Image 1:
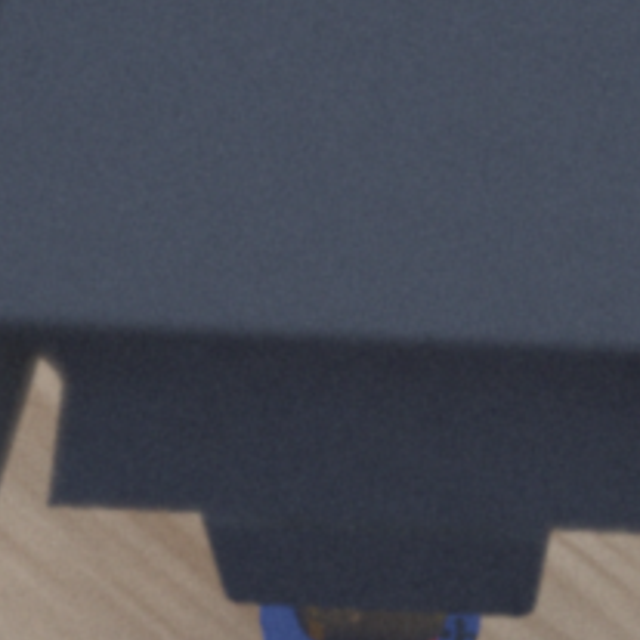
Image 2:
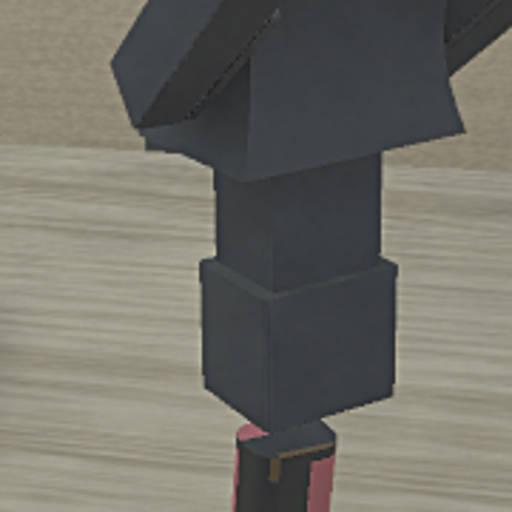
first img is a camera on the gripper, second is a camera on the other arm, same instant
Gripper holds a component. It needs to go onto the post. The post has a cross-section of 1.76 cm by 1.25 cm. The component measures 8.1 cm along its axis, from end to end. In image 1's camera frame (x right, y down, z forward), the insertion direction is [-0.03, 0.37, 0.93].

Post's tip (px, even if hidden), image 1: [384, 491]
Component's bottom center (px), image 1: [385, 487]
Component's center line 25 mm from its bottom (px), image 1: [381, 392]
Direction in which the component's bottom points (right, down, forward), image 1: [0.01, 0.45, 0.90]
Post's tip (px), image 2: [287, 435]
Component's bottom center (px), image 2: [296, 391]
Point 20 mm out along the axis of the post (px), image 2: [295, 337]
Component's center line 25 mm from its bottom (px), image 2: [296, 260]
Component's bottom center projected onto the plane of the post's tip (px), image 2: [292, 440]
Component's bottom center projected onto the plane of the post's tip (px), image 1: [382, 511]
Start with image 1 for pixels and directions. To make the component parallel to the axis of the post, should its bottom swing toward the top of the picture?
Yes
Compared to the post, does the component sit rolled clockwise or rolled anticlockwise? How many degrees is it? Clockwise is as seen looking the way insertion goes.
Anticlockwise, 3°
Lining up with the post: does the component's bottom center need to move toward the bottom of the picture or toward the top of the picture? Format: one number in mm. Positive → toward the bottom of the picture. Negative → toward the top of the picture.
-1.8
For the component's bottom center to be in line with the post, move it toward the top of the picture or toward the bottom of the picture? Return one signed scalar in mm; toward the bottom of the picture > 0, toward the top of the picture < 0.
-1.8
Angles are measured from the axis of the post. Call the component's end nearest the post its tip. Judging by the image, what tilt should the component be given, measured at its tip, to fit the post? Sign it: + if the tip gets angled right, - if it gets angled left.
-2°
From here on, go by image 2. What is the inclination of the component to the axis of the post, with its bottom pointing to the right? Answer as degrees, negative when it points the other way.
5
